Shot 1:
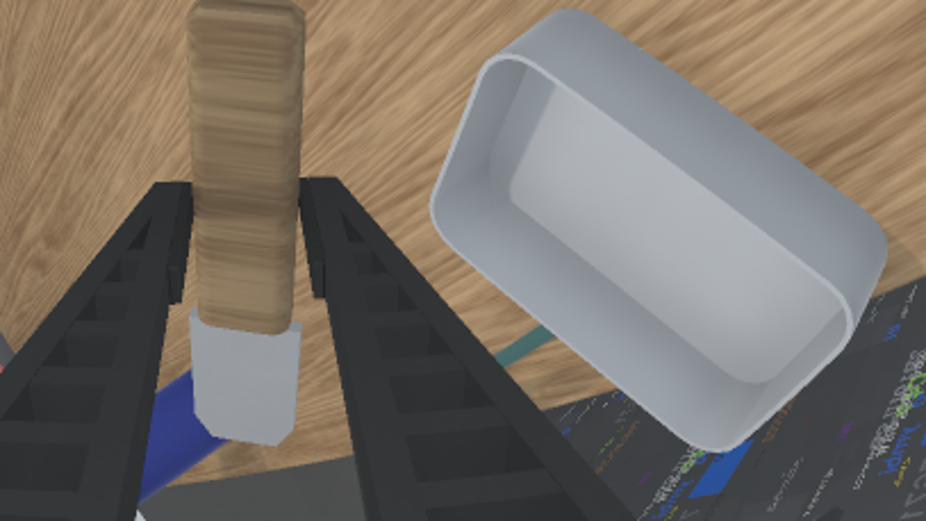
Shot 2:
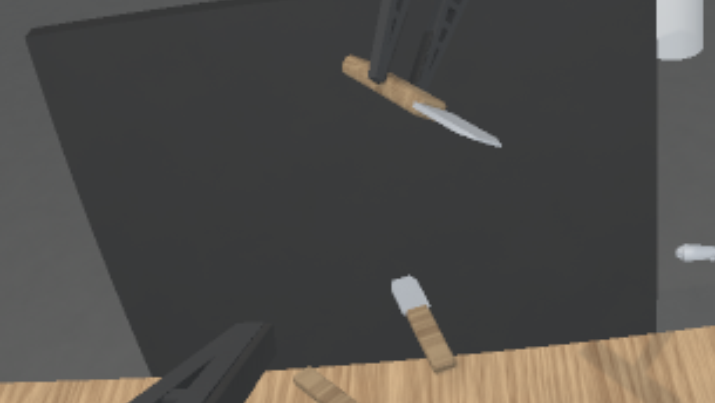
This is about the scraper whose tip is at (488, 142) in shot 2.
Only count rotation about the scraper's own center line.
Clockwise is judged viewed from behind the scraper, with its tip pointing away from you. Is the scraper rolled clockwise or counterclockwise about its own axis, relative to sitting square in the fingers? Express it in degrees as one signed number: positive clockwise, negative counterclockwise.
12
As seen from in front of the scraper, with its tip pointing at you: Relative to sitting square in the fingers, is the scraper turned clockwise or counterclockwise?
counterclockwise
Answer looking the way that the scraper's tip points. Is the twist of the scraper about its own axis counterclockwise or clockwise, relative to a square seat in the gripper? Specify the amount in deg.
clockwise, 12°
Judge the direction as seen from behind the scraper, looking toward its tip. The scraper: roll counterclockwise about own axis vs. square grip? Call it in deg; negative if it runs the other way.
-12
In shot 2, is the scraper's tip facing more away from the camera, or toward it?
toward
